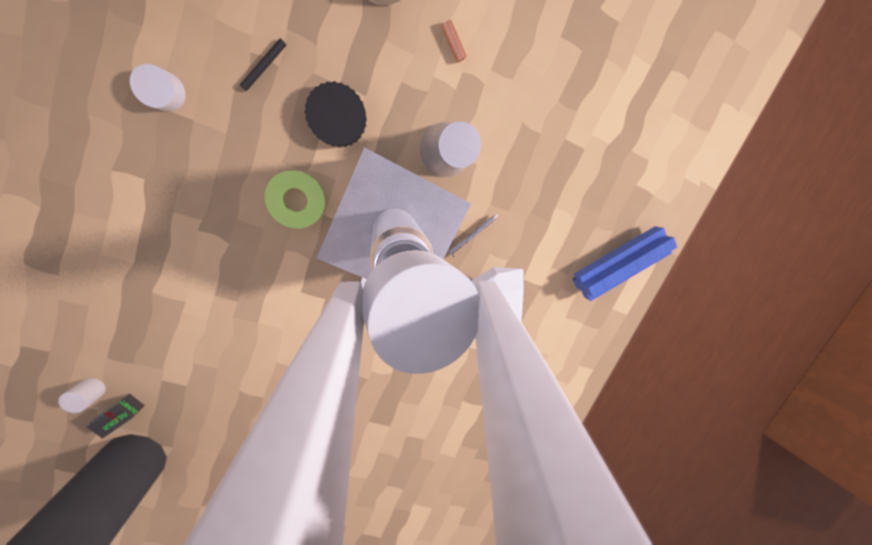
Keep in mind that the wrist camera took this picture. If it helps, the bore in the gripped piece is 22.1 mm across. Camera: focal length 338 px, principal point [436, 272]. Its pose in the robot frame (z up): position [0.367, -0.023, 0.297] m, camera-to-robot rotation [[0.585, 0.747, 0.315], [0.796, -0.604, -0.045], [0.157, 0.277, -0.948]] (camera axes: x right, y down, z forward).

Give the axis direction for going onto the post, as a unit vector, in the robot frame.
[0.00, 0.00, -1.00]
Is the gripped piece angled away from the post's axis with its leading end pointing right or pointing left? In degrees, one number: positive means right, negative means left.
-9
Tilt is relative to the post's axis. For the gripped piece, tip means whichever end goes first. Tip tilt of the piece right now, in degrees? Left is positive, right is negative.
+9°
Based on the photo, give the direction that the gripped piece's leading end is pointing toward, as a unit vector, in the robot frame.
[-0.10, -0.13, -0.99]
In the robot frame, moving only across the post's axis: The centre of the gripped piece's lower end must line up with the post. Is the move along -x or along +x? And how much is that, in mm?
-x, 0.4 mm
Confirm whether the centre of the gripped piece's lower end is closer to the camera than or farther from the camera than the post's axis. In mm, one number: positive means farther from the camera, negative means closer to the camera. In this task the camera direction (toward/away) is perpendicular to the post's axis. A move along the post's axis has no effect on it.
0.5
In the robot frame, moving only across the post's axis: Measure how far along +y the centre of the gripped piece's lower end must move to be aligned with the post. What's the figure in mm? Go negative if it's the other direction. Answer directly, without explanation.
0.5
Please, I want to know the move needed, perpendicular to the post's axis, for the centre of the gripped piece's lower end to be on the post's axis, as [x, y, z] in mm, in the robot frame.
[-0.4, 0.5, 0.0]
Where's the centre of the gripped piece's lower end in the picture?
[411, 299]
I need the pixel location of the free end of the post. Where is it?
[404, 268]
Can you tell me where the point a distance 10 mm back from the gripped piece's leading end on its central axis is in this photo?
[422, 313]
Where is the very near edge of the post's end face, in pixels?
[397, 240]
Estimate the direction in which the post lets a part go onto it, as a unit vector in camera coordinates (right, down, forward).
[-0.16, -0.28, 0.95]
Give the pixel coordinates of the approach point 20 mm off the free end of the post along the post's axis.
[409, 286]
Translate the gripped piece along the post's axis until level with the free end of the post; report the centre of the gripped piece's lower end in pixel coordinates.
[404, 269]
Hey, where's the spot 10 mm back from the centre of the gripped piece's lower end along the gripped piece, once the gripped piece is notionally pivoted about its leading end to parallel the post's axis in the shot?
[415, 314]
